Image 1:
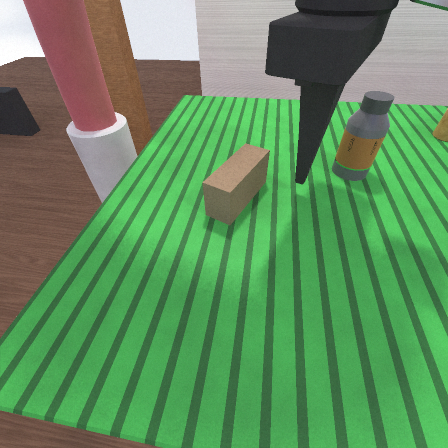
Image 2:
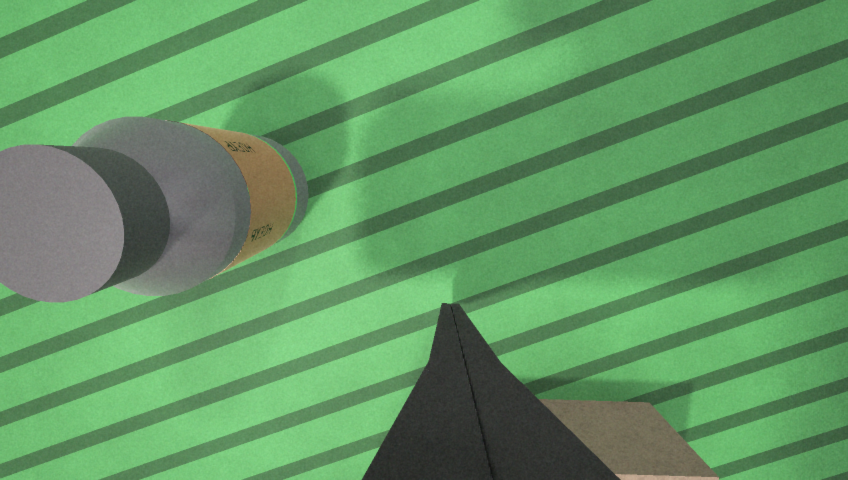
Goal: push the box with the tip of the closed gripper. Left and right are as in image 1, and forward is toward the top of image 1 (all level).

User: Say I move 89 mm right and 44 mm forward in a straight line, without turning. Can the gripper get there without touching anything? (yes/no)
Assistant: no
